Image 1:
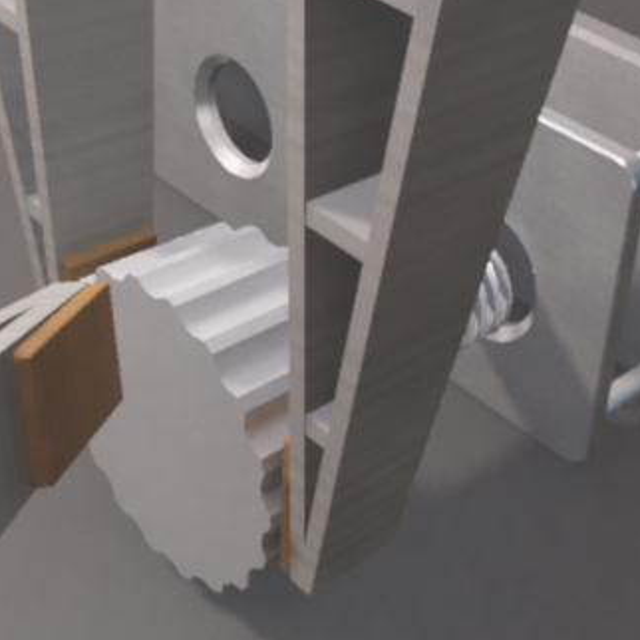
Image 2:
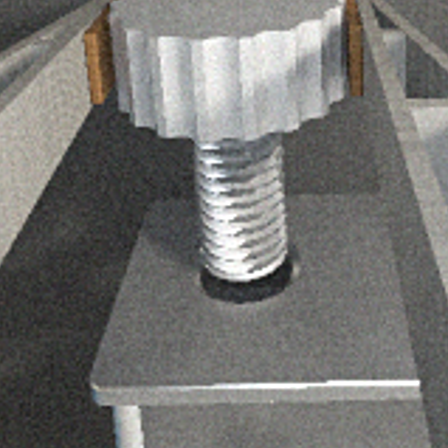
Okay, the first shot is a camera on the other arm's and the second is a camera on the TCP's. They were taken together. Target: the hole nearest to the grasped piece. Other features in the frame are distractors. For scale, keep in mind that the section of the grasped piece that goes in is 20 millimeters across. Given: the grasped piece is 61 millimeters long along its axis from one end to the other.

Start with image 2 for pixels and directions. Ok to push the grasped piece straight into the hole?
Yes. It's lined up and straight, so guide it straight in.
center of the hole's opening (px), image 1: (482, 272)
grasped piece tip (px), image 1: (471, 278)
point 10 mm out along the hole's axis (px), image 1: (440, 293)
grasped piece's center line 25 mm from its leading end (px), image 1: (359, 334)
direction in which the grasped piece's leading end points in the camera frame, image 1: [0.66, -0.31, 0.69]
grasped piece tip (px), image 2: (244, 252)
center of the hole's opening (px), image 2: (245, 262)
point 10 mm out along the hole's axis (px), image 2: (243, 224)
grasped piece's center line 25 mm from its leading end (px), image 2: (237, 154)
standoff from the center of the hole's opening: 2.8 mm
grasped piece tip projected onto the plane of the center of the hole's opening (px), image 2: (244, 262)
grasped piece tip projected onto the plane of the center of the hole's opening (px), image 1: (483, 273)
